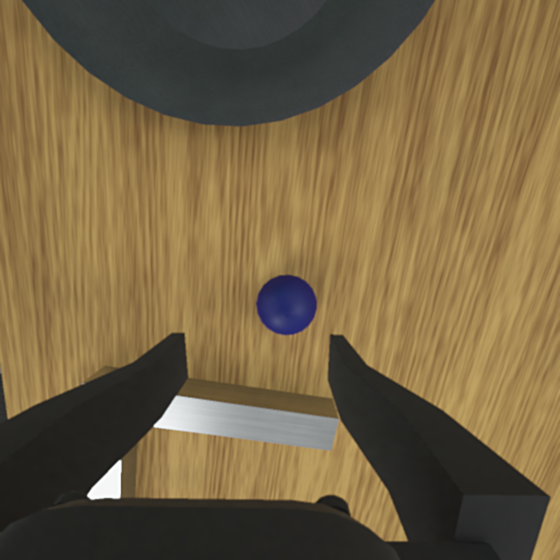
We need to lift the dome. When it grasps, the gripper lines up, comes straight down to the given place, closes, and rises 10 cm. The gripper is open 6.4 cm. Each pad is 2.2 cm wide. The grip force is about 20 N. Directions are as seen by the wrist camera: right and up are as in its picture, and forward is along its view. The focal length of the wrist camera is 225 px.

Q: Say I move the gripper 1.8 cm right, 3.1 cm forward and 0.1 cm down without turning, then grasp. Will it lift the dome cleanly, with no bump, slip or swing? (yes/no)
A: no
